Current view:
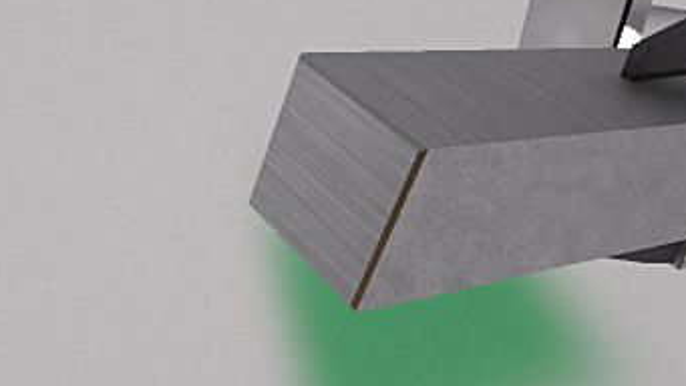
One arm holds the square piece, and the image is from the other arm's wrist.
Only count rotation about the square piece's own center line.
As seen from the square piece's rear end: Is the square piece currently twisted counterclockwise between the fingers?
yes
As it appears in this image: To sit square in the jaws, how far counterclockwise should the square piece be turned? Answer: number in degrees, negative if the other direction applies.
6
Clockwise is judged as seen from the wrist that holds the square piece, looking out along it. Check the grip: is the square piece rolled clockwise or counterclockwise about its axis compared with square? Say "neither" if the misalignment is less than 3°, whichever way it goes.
counterclockwise
